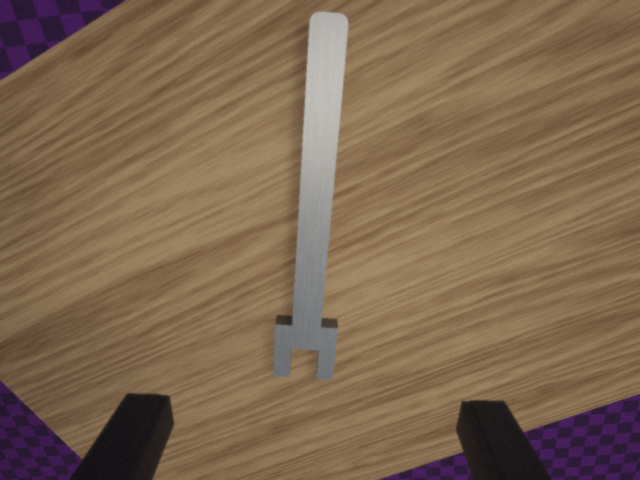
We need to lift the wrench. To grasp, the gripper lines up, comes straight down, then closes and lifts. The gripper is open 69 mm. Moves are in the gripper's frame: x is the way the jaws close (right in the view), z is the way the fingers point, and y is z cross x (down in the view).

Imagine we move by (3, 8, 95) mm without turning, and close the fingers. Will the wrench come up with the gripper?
Yes
